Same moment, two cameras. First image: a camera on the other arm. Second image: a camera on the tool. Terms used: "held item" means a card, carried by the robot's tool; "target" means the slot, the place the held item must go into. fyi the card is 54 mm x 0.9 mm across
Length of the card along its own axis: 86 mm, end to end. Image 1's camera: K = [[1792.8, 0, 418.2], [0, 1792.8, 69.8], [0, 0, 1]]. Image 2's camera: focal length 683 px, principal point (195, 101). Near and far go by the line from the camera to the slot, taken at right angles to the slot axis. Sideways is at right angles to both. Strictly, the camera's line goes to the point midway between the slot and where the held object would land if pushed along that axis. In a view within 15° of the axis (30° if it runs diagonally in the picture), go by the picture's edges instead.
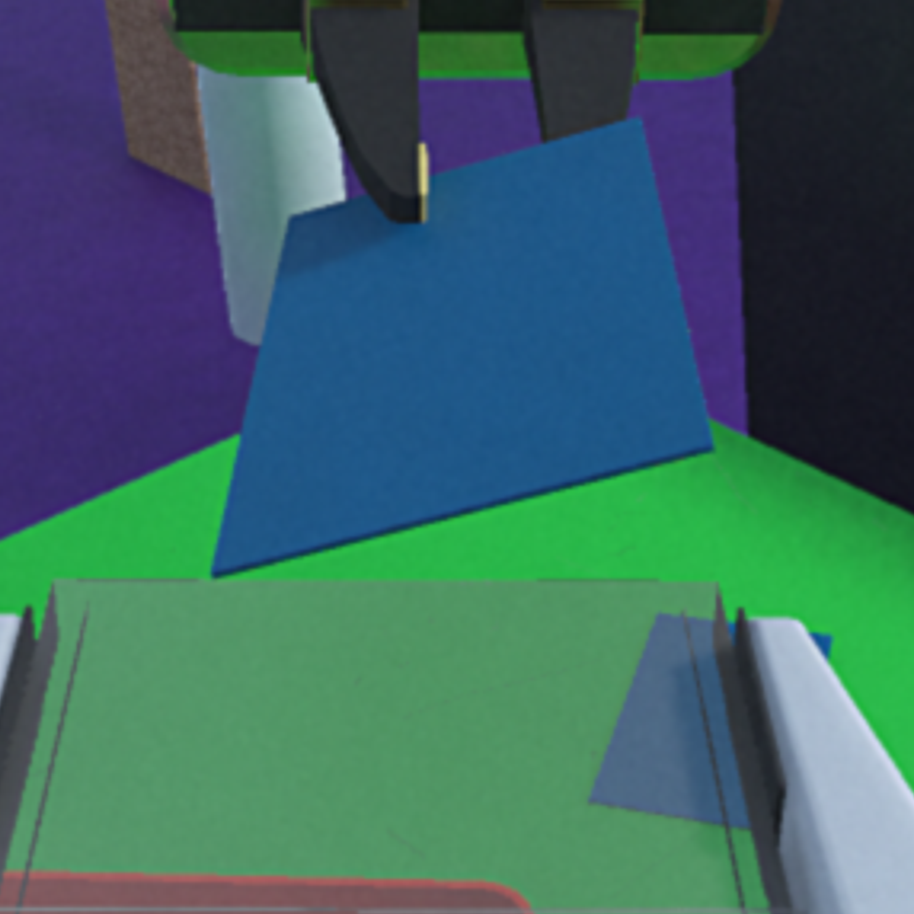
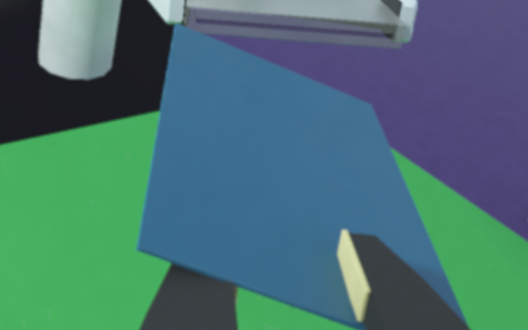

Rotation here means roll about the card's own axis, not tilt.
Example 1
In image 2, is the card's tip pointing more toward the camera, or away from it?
Away
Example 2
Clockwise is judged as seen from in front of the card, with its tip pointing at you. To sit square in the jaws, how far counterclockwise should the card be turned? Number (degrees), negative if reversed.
-19
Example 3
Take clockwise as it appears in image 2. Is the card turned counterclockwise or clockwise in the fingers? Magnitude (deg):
Clockwise, 19°
